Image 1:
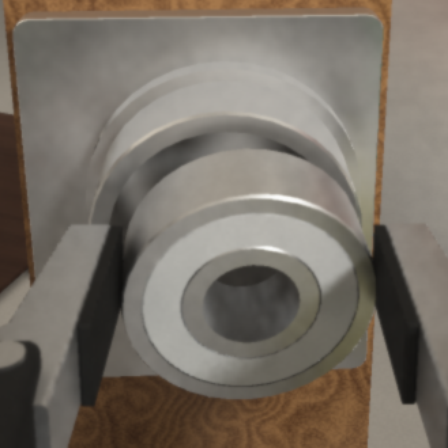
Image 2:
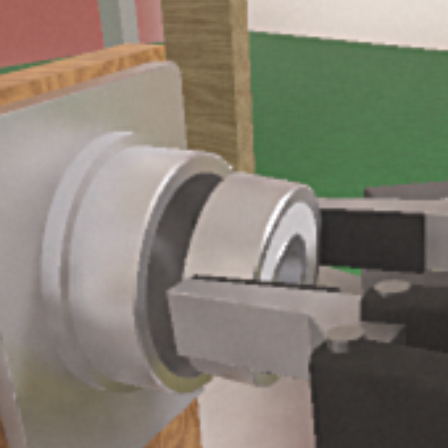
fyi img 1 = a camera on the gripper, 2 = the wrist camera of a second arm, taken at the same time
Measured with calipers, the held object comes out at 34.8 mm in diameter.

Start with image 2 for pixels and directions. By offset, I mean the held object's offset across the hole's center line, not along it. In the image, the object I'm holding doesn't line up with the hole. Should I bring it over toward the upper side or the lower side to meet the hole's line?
lower
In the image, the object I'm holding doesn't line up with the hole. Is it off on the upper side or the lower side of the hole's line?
upper
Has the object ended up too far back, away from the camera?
Yes
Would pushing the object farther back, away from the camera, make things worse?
Yes
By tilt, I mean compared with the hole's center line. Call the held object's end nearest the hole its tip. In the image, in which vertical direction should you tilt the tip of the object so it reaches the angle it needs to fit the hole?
Down
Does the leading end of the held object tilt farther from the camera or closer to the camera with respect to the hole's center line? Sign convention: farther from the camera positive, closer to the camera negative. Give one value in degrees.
-5
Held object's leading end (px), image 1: (243, 250)
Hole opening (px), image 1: (226, 238)
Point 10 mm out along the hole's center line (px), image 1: (227, 277)
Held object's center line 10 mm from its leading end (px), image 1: (250, 296)
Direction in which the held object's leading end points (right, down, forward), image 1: [-0.10, -0.40, 0.91]
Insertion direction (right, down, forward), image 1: [-0.05, -0.31, 0.95]
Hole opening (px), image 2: (201, 278)
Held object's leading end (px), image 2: (226, 276)
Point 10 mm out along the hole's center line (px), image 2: (252, 286)
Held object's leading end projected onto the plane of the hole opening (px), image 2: (208, 273)
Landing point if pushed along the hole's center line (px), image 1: (242, 237)
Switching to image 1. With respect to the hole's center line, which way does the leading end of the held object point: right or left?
Left
